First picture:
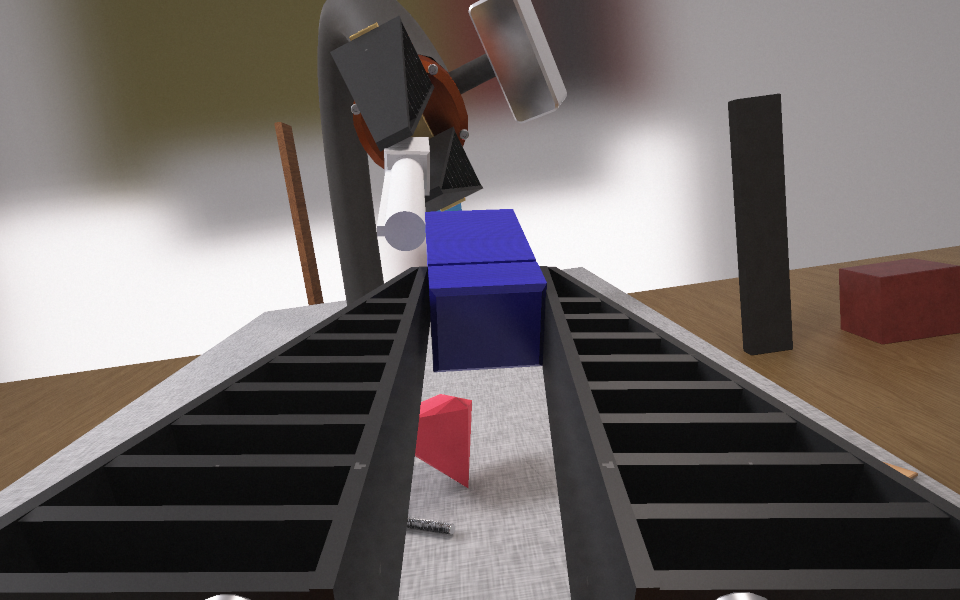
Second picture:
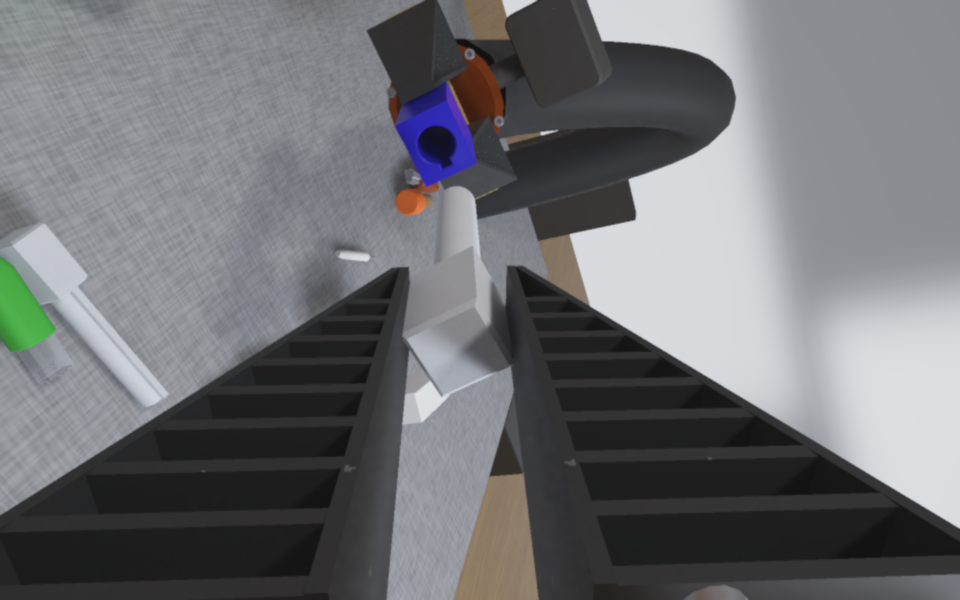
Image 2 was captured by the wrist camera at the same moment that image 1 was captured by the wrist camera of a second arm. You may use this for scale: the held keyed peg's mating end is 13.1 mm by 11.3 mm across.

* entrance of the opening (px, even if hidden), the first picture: [469, 244]
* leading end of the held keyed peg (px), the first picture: [405, 231]
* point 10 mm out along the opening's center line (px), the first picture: [466, 230]
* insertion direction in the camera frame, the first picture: [0.10, 0.44, -0.89]
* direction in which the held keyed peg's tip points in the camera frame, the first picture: [0.10, 0.43, -0.90]
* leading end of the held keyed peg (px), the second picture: [456, 204]
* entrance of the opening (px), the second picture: [436, 145]
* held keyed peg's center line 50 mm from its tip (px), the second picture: [457, 270]
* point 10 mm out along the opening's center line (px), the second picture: [435, 152]
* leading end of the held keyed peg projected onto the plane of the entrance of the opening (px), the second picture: [455, 191]
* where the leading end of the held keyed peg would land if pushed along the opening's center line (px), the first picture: [404, 250]
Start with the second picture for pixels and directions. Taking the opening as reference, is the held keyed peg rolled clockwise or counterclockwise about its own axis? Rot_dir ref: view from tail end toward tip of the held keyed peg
counterclockwise
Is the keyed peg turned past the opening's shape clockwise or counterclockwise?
counterclockwise
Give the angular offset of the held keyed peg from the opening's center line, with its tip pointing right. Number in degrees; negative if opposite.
1
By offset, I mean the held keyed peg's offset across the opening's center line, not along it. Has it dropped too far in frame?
Yes
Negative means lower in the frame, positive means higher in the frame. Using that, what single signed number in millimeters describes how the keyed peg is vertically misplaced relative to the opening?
-15.0 mm
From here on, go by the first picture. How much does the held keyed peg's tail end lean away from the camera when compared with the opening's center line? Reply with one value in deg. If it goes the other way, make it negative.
1
